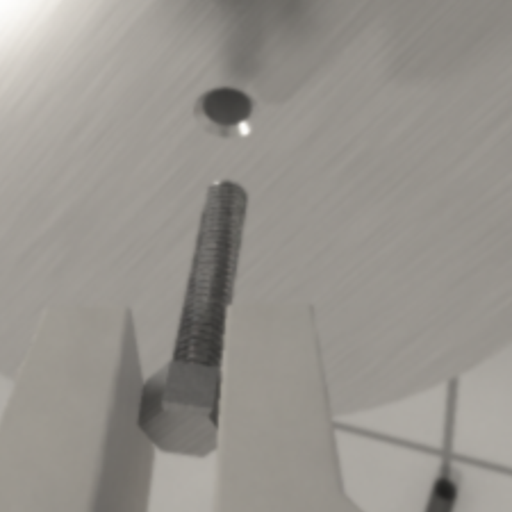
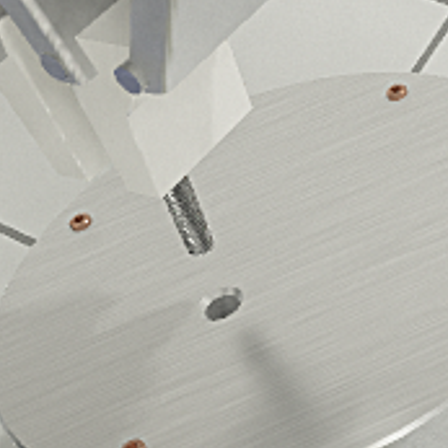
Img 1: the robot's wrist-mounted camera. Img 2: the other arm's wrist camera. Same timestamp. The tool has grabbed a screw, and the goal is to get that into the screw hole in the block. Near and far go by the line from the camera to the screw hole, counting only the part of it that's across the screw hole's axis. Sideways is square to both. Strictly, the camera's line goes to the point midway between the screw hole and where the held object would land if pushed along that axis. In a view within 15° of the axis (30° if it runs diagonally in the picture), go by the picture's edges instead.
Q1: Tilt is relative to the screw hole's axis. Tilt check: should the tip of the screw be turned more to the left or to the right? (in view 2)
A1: right

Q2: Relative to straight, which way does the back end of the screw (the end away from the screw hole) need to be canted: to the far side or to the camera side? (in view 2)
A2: Far side

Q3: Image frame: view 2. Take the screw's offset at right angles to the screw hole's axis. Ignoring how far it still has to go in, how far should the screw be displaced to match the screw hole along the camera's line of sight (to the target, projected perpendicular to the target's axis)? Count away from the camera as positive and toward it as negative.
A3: -2 mm

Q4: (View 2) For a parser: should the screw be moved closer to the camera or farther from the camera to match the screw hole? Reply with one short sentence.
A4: It should be moved closer to the camera.

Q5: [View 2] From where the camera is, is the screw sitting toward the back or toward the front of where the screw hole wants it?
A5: back

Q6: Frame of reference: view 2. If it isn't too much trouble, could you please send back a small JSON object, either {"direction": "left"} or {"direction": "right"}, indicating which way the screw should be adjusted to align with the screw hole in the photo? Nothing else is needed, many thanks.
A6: {"direction": "left"}

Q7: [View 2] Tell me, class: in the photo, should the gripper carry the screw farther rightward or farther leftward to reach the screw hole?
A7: It should carry it farther leftward.
